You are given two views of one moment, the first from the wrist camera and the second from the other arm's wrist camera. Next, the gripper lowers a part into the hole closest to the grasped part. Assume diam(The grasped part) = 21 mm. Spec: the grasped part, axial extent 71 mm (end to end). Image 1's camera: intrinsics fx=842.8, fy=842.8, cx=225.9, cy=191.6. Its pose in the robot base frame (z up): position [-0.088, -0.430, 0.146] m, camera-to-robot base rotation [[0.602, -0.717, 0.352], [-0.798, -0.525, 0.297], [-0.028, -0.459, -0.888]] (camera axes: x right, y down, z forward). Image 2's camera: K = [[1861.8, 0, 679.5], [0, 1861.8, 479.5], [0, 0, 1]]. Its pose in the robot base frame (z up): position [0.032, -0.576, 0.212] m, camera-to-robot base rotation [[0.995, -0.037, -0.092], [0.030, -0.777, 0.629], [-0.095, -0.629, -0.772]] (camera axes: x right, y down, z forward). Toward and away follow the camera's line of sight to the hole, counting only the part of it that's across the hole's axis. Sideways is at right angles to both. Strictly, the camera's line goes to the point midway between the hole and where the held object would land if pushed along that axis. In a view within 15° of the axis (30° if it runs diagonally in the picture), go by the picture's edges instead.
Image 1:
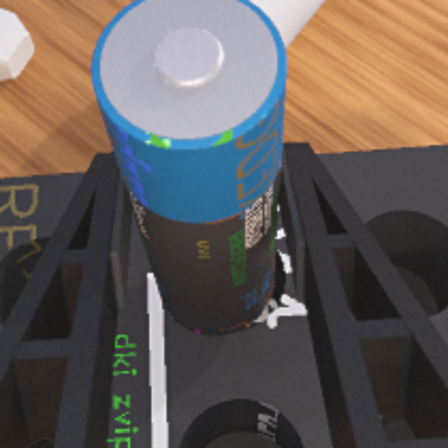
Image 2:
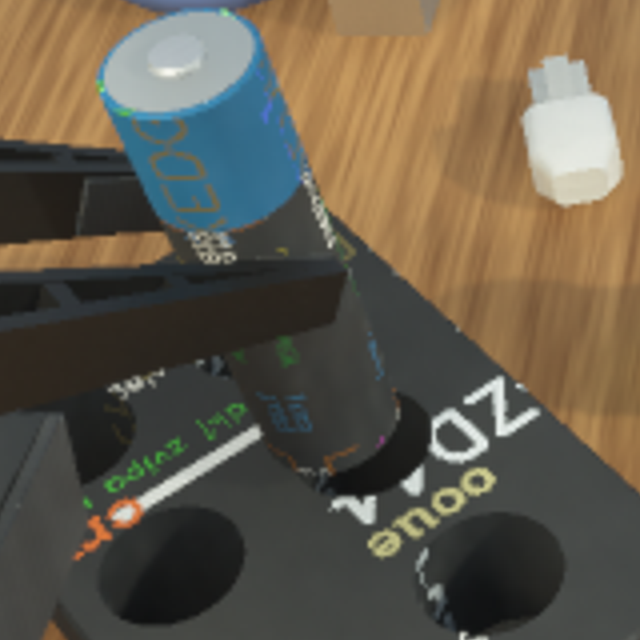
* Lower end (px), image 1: (216,280)
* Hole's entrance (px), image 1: (227,276)
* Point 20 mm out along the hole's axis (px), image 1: (223,232)
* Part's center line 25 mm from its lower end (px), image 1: (209,226)
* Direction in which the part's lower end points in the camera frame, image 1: [0.03, 0.43, 0.90]
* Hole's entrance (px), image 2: (362,442)
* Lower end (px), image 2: (332,422)
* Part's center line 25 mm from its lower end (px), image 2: (284,310)
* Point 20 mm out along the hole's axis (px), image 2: (331,354)
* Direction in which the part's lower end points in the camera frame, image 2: [0.12, 0.61, 0.78]
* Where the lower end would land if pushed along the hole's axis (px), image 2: (340,444)
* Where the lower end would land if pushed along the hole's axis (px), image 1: (217,290)
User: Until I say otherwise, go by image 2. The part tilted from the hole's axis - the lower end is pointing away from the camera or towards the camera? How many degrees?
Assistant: 0.3° away
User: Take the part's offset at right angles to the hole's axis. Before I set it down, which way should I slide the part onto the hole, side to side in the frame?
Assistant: Right
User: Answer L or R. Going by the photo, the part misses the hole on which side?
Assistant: L
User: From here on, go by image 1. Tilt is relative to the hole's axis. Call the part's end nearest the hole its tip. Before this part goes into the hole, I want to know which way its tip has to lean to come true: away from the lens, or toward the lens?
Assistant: Toward the lens
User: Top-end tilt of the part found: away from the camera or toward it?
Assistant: The top end is tilted 2.0° toward the camera.
